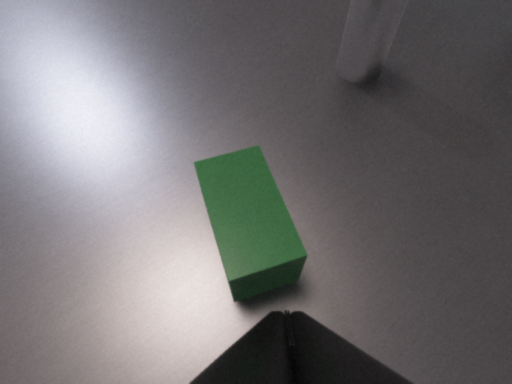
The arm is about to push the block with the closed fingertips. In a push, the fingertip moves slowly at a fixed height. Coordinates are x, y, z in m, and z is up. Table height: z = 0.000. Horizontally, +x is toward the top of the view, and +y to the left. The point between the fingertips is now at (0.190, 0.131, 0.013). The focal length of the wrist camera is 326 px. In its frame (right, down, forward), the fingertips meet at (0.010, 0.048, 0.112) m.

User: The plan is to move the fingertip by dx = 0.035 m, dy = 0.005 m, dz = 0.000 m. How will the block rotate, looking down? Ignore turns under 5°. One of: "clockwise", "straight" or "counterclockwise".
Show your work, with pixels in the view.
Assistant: The push goes from (286, 331) to (270, 237).
In the view, it goes mostly up.
The center of mass is at (246, 221).
The push's line passes right of the center of mass.
Pushing up, right of the center of mass, turns it counterclockwise.
Answer: counterclockwise
